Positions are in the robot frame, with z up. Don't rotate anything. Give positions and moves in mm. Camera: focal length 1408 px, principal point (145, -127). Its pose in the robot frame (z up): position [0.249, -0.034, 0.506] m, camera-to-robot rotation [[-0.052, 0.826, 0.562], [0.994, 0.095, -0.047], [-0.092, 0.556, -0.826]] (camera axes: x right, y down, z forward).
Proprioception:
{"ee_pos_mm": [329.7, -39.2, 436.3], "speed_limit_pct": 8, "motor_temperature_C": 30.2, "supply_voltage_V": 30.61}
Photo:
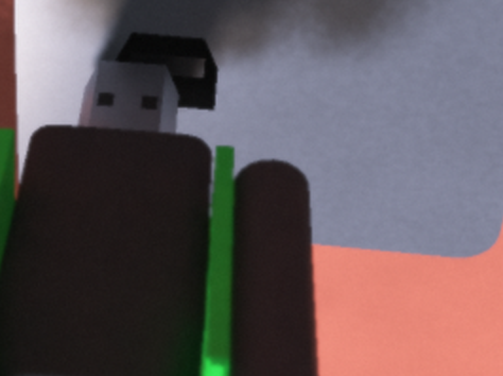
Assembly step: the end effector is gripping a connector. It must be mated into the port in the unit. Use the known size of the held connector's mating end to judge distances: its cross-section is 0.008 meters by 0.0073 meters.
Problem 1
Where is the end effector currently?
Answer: [329.7, -39.2, 436.3]

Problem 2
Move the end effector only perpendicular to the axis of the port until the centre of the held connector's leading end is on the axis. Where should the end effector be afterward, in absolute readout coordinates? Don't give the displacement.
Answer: [327.8, -36.5, 436.3]
